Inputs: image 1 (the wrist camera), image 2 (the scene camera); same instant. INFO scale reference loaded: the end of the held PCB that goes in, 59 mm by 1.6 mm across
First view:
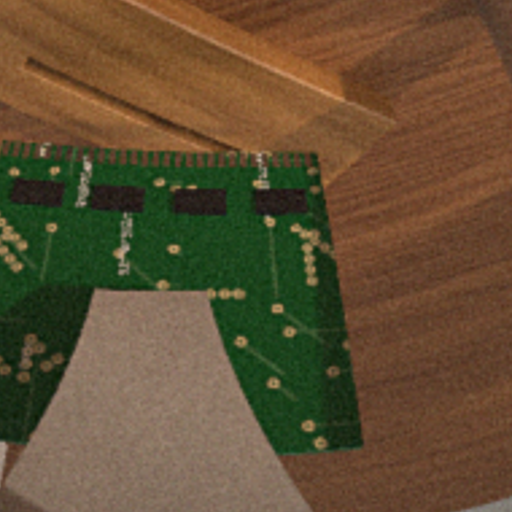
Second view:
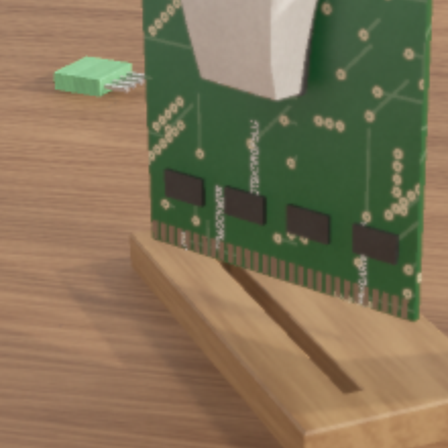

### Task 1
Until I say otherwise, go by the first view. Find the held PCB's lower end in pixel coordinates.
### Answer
[159, 152]

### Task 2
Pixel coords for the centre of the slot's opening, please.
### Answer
[167, 127]

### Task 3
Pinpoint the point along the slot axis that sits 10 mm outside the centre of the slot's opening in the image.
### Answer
[164, 165]

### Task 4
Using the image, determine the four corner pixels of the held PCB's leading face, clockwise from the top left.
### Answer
[8, 140], [311, 151], [310, 156], [9, 145]

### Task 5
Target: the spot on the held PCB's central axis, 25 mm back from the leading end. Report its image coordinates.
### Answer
[152, 263]

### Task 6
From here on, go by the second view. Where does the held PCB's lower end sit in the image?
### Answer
[278, 277]

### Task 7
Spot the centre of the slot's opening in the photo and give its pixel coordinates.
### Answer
[282, 318]

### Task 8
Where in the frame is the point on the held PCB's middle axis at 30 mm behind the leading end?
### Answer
[278, 115]

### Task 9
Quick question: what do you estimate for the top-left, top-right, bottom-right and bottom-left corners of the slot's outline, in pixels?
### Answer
[214, 257], [230, 254], [363, 389], [344, 393]

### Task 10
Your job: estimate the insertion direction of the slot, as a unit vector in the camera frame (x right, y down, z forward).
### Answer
[0.02, 0.86, 0.50]

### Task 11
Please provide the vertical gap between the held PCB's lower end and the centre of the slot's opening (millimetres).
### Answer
7.4 mm

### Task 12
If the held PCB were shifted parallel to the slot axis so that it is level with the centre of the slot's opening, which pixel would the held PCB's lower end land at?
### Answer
[279, 315]

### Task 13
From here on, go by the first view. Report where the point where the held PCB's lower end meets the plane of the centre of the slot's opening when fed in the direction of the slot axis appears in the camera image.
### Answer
[161, 124]

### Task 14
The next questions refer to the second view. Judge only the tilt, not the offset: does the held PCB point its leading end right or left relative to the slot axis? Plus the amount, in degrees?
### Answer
Left, 1°

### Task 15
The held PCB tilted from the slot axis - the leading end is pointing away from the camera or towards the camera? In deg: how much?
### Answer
0°

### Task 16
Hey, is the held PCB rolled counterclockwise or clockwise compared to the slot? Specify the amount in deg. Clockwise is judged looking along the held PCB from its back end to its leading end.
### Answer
Counterclockwise, 29°

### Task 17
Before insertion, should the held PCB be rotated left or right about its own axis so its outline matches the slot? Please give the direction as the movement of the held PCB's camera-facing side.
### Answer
Left

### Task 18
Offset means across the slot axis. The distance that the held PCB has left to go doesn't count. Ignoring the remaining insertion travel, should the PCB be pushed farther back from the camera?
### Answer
No.

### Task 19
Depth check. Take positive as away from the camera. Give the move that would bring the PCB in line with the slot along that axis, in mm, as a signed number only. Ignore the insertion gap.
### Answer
-1.3

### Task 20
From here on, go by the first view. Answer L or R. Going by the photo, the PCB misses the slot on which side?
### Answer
L

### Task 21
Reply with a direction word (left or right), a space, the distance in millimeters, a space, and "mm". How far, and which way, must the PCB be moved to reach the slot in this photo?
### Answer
right 1.2 mm
